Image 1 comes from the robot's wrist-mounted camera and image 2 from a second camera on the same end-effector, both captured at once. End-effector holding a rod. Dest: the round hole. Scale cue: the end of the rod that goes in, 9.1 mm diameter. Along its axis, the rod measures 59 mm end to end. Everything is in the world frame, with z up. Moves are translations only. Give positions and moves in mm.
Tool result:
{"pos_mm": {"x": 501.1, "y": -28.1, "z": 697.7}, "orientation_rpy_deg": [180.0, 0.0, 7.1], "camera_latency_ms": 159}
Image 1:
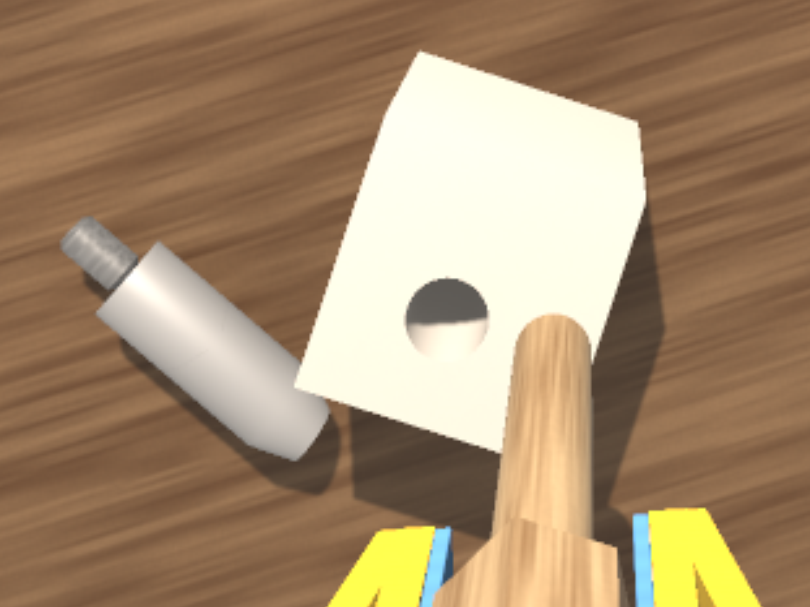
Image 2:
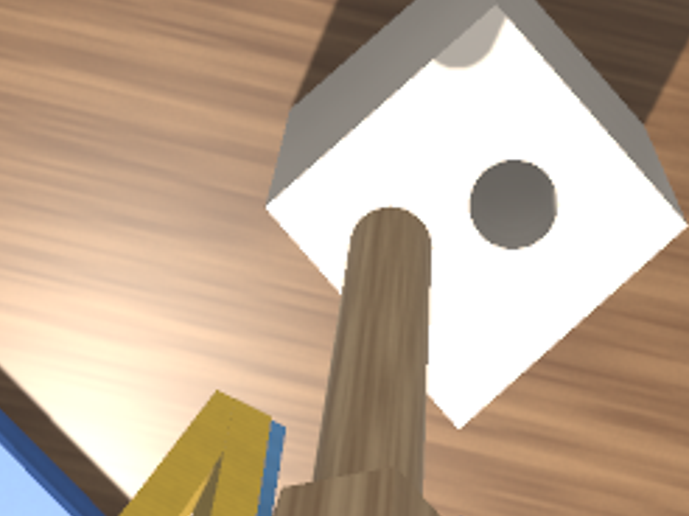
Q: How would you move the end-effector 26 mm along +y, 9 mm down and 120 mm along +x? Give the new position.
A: {"x": 621.1, "y": -2.1, "z": 688.7}
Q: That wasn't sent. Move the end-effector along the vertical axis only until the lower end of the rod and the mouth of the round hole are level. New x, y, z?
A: {"x": 501.1, "y": -28.1, "z": 683.1}
